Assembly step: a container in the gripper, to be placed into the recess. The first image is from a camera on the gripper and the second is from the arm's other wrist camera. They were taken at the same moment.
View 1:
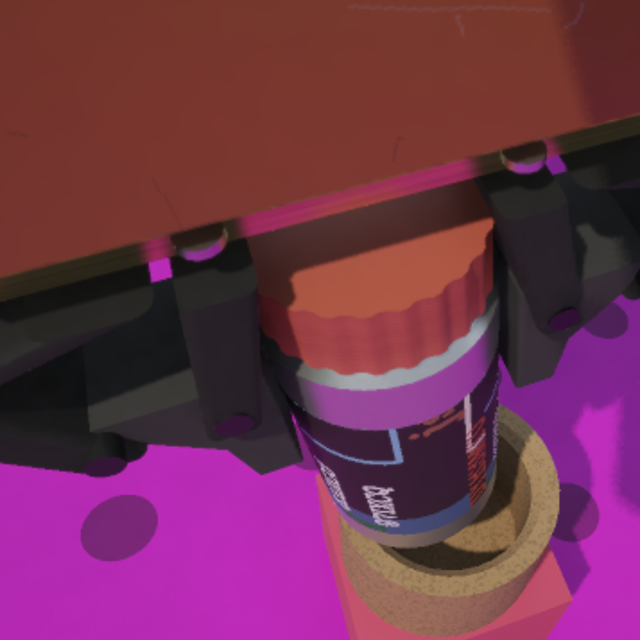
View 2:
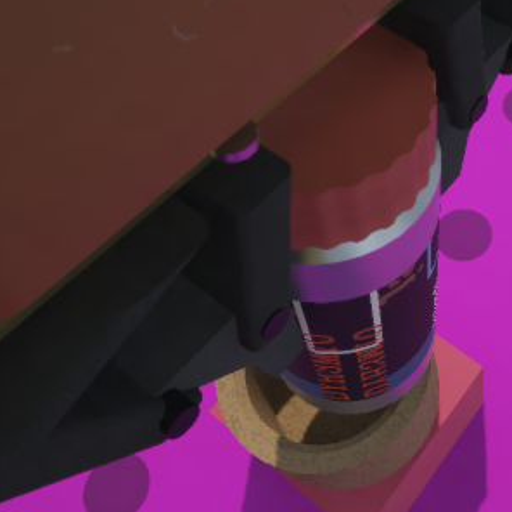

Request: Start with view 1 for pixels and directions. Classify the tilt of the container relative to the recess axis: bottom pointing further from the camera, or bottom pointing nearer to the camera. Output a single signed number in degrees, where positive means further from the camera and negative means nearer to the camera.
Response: 3.4
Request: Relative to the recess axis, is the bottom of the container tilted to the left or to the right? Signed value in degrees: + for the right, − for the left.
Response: 7.2
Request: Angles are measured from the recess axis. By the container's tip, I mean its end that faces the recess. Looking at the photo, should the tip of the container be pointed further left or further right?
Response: It should be pointed further left.
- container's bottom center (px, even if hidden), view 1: (413, 469)
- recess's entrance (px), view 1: (450, 484)
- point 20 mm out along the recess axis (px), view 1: (460, 438)
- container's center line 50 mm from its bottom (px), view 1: (385, 332)
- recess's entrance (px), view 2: (322, 358)
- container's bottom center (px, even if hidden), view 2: (355, 337)
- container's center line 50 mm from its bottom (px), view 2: (329, 206)
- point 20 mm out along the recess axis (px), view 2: (301, 329)
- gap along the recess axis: 3.5 mm
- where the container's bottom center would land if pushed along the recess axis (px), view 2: (357, 342)
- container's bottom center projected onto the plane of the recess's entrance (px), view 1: (413, 477)
